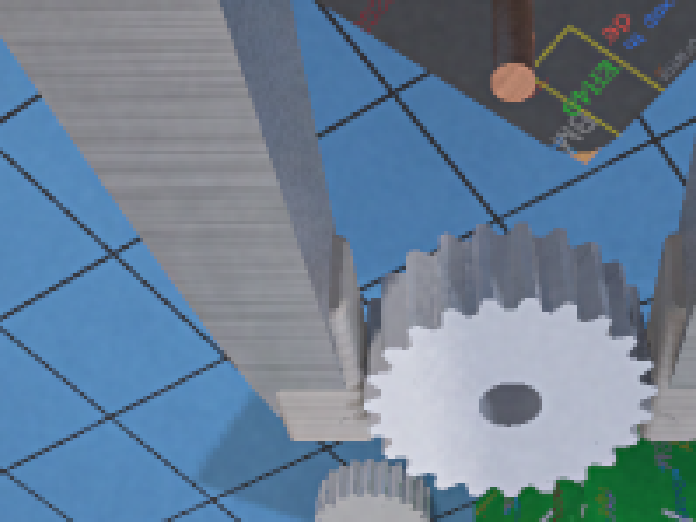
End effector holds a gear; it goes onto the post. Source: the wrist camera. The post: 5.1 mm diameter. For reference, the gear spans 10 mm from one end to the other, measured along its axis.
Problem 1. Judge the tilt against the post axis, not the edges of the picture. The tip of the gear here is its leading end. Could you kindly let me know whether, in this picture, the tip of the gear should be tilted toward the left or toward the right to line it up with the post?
The tip should be tilted toward the right.

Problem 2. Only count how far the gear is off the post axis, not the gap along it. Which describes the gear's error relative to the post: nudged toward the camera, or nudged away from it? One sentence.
It's nudged away from the camera.

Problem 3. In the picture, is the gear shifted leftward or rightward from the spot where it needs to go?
It's shifted leftward.

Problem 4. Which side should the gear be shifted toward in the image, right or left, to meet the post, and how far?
Right, 1 mm

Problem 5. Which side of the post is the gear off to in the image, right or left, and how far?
Left, 1 mm
